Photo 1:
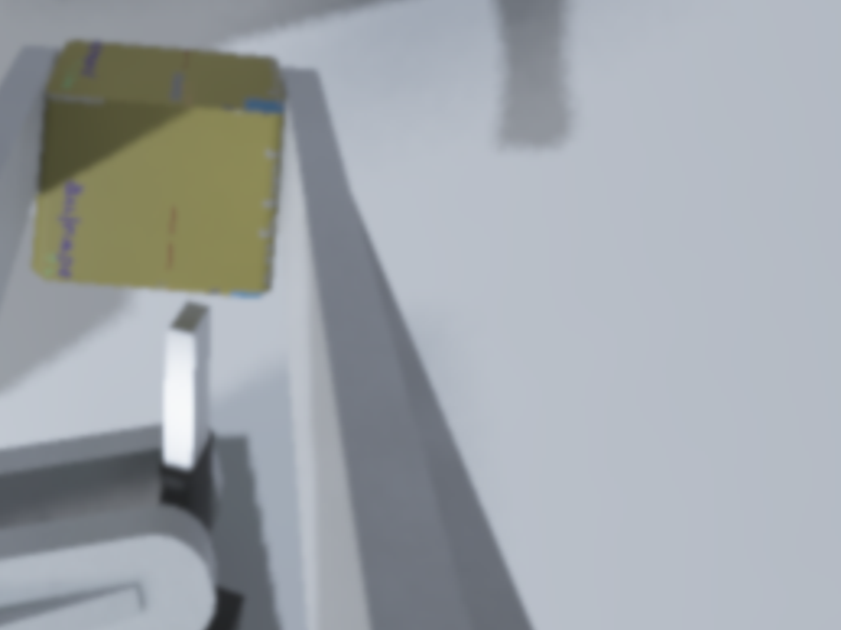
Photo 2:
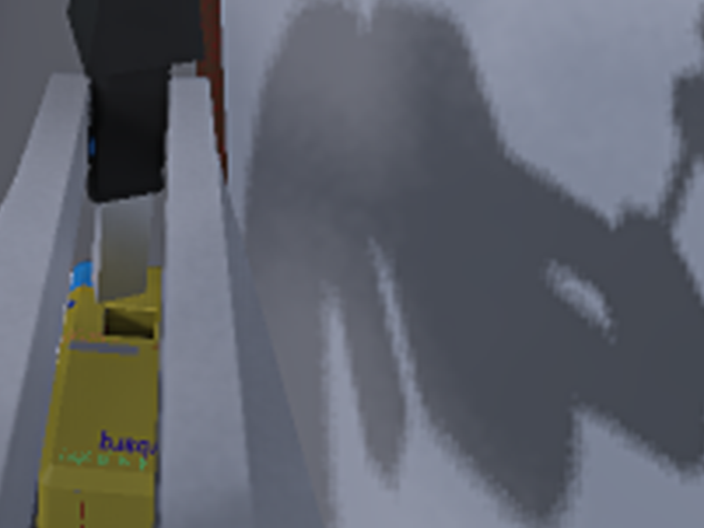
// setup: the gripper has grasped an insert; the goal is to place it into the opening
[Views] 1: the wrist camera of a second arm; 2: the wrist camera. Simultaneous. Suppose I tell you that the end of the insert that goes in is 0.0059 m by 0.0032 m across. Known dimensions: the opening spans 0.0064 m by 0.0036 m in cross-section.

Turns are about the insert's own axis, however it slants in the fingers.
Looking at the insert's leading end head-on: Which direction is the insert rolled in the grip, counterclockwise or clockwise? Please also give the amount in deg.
Clockwise, 17.2°
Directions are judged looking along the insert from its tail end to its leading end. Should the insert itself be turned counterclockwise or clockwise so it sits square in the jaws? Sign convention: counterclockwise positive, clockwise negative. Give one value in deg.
-17.2
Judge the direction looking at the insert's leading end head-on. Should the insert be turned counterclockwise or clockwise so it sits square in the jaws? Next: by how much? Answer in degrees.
Counterclockwise, 17.2°
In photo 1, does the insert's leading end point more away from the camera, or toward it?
Toward
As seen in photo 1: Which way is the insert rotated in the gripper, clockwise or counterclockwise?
Clockwise
